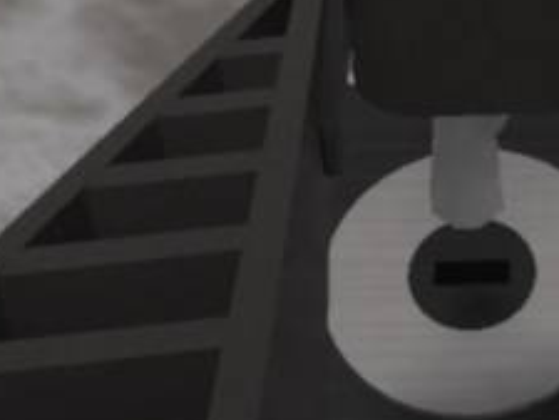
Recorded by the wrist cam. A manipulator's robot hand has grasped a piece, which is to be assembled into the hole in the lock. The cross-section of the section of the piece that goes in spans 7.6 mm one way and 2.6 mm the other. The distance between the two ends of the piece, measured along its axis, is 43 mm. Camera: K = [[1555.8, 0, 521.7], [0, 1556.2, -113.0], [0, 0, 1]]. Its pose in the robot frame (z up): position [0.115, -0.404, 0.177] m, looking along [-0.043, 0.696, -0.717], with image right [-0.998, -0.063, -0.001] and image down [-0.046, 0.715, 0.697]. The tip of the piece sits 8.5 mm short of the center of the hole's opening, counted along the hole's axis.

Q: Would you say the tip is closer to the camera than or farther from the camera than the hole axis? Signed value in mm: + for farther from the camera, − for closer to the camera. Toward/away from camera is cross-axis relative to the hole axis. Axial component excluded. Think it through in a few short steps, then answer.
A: Tip at (466, 217), hole at (472, 272)
Gap along the axis ≈ 8.5 mm
Pushed straight in, it lands at (472, 262)
Its miss has a component of 9.7 px farther from the camera
Scale that way ≈ 8.2 px/mm
Offset = 9.7 / 8.2 = 1.2 mm
=> 1.2

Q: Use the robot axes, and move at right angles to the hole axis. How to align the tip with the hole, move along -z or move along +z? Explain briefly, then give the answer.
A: Move right ≈ -0.1 mm, along [-0.99, -0.10, -0.12]
Move farther from the camera ≈ -1.2 mm, along [0.12, 0.01, -0.99]
z: -0.1 × -0.12 + -1.2 × -0.99 = 1.2 mm
=> +z

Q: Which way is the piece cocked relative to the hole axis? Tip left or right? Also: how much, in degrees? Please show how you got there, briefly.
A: Tip at (466, 217)
30 mm back along its center line: (483, 23)
If it were straight, that would be at (444, 26)
The difference has a component of 39.2 px right
At about 11.24 px/mm, that's 39.2 / 11.24 = 3.5 mm
Its rear end leans asin(3.5 / 30) = 7° that way, so its tip points left
=> 7° left

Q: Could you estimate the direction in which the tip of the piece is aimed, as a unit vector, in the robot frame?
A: [0.01, 1.00, 0.01]

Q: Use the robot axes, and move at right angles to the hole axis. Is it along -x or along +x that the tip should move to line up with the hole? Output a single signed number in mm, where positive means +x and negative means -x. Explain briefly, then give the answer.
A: Move right ≈ -0.1 mm, along [-0.99, -0.10, -0.12]
Move farther from the camera ≈ -1.2 mm, along [0.12, 0.01, -0.99]
x: -0.1 × -0.99 + -1.2 × 0.12 = 0.0 mm
=> 0.0

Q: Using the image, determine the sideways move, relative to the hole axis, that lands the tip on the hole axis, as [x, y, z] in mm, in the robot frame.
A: [0.0, 0.0, 1.2]

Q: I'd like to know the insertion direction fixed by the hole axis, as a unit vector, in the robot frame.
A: [-0.10, 0.99, 0.00]

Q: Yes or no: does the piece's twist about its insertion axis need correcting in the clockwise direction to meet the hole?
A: Yes

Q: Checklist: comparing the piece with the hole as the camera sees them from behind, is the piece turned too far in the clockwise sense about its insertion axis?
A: No

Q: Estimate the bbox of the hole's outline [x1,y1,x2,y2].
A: [433, 259, 510, 286]

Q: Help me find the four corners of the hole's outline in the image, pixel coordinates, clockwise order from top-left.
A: (434, 261), (510, 259), (510, 284), (433, 286)

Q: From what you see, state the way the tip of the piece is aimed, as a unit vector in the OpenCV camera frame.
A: [-0.08, 0.72, 0.69]

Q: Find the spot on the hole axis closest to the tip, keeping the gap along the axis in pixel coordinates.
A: (466, 227)
